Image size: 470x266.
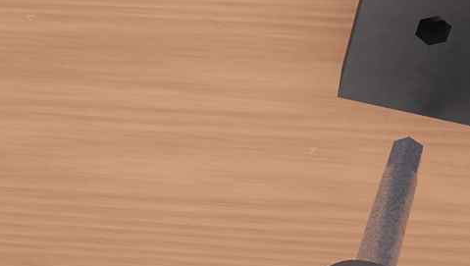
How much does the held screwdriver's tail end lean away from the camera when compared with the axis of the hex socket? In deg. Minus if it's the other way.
-7

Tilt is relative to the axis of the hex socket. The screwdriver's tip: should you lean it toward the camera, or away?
toward

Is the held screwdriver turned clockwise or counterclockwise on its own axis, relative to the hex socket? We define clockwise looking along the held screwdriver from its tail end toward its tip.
Counterclockwise

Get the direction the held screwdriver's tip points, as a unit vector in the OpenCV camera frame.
[0.27, -0.49, 0.82]

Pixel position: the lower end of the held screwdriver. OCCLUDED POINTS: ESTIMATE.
[408, 149]

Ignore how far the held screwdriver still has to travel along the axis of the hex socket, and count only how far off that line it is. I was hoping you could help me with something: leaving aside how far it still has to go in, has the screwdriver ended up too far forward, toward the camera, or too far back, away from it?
back

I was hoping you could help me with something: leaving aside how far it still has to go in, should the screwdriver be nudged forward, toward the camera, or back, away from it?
forward

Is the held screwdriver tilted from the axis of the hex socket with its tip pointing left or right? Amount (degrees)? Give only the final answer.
Right, 8°

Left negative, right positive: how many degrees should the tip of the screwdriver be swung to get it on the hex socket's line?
-8°

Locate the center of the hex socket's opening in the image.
[433, 30]

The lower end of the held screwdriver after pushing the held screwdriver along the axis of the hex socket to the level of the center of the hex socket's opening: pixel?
[409, 107]

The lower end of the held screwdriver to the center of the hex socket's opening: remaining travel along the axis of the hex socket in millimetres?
13.4 mm

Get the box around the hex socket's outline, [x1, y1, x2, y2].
[415, 15, 451, 45]
